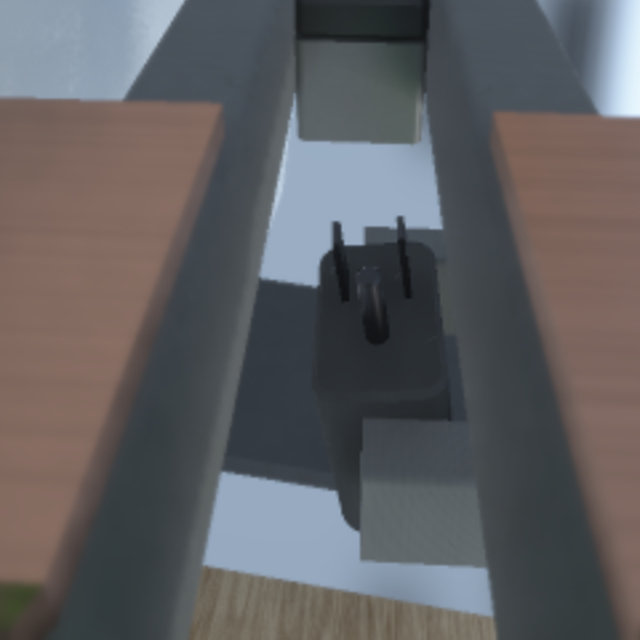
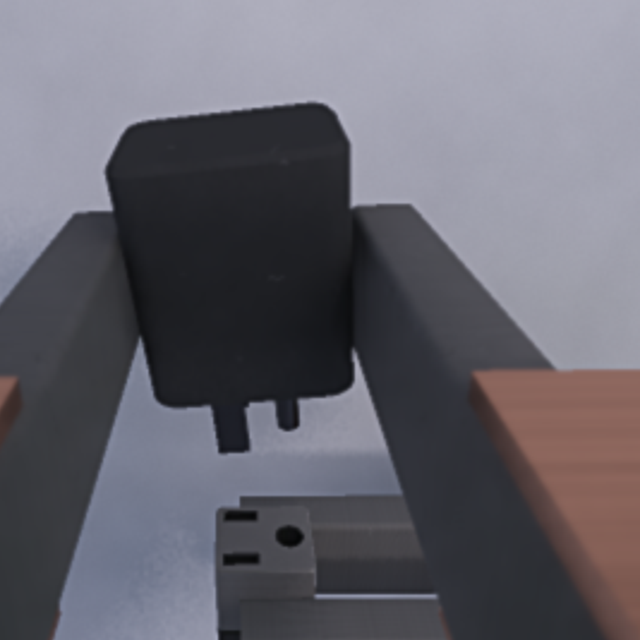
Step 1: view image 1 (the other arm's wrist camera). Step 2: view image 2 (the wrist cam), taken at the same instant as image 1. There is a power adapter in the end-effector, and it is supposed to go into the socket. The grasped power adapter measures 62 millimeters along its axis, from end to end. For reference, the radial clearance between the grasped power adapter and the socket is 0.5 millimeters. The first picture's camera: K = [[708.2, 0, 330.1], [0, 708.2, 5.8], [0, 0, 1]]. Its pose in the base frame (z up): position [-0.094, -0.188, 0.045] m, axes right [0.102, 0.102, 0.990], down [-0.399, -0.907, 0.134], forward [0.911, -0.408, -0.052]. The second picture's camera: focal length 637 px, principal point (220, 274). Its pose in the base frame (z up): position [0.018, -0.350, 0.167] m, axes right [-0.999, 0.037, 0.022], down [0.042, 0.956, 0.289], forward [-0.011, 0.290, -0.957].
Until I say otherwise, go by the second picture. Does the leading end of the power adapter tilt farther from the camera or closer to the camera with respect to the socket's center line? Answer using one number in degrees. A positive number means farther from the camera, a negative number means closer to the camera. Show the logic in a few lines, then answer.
If it were straight, the power adapter would be seen about 54° from end-on
It's seen about 46° from end-on
Its tail end leans 54 - 46 = 8° closer to the camera, so its leading end points farther from the camera
Answer: 8
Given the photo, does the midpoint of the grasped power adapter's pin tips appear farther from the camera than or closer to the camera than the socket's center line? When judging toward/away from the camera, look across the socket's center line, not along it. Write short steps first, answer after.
The second picture: leading end at (260, 426), socket at (263, 536)
The first picture: leading end at (368, 249), socket at (360, 106)
Let g be the gap along the axis, d the offset away from the second picture's camera, and s the offset to the right in the second picture
s ≈ -0.5 mm
In the second picture it looks 20.7 mm out along the axis: 0.71 g + 0.71 d = 20.7
In the first picture it looks 2.1 mm across the axis (right is positive): -1.0 d + 0.03 s = 2.1
Solving: g = 31.3 mm, d = -2.1 mm
Answer: closer
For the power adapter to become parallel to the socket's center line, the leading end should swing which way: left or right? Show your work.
Leading end at (260, 426)
50 mm back along its center line: (233, 203)
If it were straight, that would be at (257, 188)
The difference has a component of 22.7 px left
At about 5.89 px/mm, that's 22.7 / 5.89 = 3.9 mm
Its tail end leans asin(3.9 / 50) = 4° that way, so its leading end points right
Answer: left
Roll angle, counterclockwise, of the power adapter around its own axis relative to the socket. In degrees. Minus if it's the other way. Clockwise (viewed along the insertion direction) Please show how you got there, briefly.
Across its leading end, its midline runs from (220, 429) to (300, 423)
Matched to the socket, that would run from (220, 429) to (300, 423)
So it's rolled about 0°
Answer: 0
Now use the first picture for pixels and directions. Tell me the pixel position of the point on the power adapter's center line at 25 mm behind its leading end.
(381, 337)
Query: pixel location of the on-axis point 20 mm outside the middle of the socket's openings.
(357, 202)
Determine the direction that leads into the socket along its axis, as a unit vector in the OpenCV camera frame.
[0.00, -0.92, -0.40]
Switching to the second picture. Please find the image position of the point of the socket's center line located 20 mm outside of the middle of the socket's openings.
(262, 465)
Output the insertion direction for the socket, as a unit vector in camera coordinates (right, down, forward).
[0.03, 0.92, 0.38]
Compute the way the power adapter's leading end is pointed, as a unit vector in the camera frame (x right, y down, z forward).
[0.12, 0.86, 0.50]
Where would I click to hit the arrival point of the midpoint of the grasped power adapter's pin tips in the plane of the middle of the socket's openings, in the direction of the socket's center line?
(261, 543)
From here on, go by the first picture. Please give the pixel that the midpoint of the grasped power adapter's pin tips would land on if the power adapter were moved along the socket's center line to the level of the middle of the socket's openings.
(372, 105)
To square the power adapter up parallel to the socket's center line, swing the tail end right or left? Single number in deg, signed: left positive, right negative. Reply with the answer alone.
8
